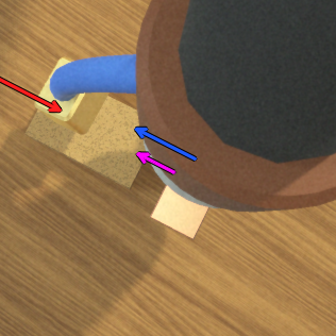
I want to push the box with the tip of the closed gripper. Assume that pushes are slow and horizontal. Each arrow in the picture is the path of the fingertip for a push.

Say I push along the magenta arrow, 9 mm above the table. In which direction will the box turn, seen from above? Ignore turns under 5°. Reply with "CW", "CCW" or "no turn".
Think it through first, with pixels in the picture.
The push goes from (173, 172) to (138, 154).
In the picture, it goes mostly left.
The center of mass is at (95, 131).
The push's line passes through the center of mass.
Pushing left, through the center of mass, slides it with almost no turn.
Answer: no turn
